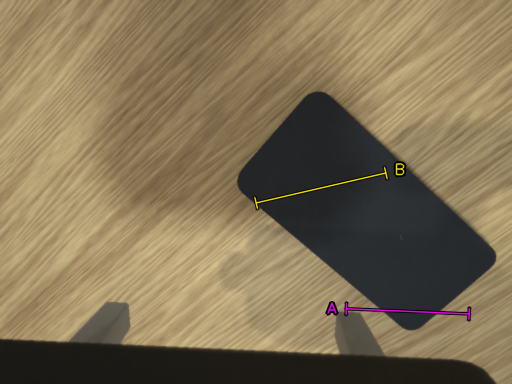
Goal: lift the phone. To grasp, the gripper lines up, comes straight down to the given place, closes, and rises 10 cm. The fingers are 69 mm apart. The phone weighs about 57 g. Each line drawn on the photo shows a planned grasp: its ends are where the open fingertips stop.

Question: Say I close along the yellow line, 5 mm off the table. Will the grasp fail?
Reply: Yes
